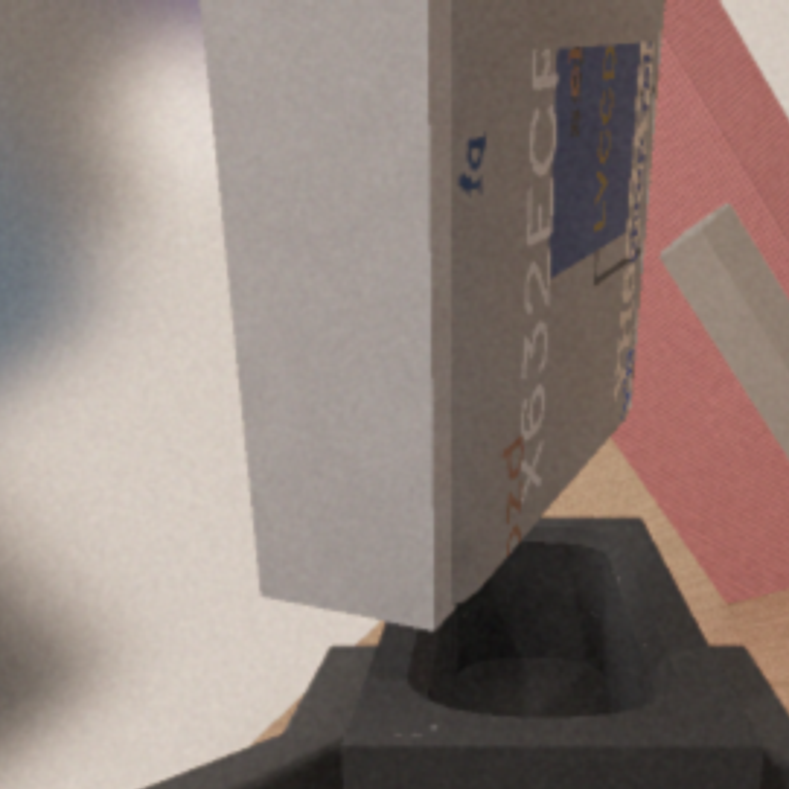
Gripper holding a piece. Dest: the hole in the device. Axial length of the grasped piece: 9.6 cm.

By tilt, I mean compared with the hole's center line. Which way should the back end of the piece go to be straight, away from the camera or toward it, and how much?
Away from the camera, 11 degrees.

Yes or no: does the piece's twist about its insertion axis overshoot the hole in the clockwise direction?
Yes

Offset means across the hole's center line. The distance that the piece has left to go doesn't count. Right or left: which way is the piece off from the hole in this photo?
It's off to the left.

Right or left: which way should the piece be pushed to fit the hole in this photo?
It should be pushed to the right.

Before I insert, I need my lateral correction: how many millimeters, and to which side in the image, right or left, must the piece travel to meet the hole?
6 mm, right
